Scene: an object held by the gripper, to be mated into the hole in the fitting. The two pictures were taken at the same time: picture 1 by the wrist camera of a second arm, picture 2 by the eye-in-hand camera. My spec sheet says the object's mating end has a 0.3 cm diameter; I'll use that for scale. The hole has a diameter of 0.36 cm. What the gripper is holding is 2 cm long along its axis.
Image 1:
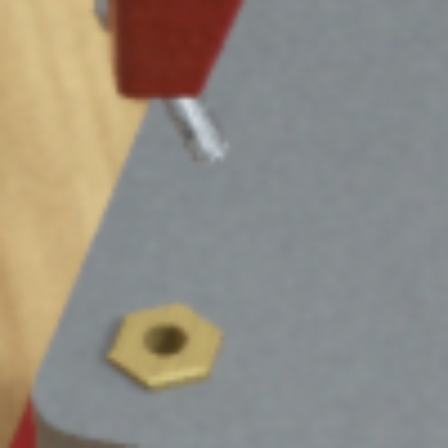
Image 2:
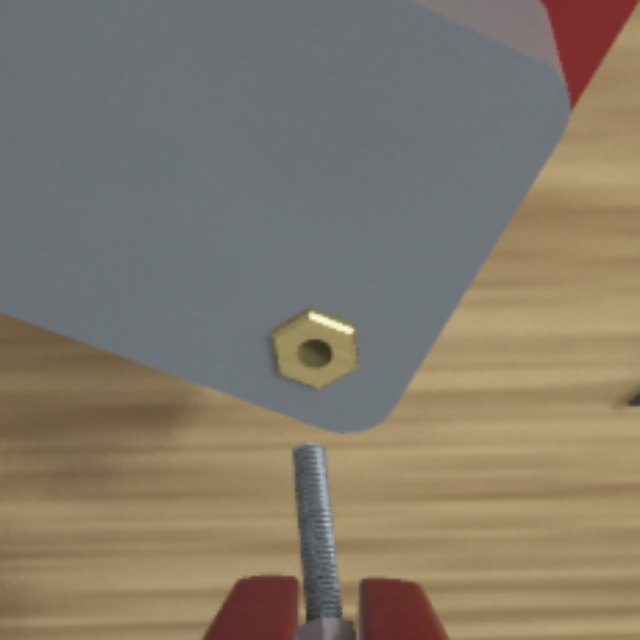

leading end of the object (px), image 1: (210, 149)
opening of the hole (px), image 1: (165, 339)
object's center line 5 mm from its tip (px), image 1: (189, 111)
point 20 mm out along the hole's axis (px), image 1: (154, 155)
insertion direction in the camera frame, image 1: [0.06, 0.73, 0.68]
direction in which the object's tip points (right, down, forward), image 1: [0.35, 0.57, 0.74]
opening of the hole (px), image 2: (314, 354)
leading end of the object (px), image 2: (308, 450)
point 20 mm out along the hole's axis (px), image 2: (308, 489)
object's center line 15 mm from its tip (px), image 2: (323, 610)
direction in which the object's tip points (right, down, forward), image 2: [-0.10, -0.85, 0.51]
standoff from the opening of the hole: 19.9 mm
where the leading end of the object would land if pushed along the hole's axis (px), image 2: (315, 317)
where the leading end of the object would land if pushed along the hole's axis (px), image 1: (218, 333)

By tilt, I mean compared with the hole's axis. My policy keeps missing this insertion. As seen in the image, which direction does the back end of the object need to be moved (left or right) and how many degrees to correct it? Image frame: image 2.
Left, 7.0 degrees

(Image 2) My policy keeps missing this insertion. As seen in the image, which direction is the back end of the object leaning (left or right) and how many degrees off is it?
Right, 7.0 degrees

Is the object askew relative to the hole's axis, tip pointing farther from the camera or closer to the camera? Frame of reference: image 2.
closer

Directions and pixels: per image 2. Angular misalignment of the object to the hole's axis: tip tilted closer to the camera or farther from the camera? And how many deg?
closer, 17.9°

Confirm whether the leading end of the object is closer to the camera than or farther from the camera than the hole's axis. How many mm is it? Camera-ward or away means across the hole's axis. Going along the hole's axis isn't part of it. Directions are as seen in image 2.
closer, 4.3 mm

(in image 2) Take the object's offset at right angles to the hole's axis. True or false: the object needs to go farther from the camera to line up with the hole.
True

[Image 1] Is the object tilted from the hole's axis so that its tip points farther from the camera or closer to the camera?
farther
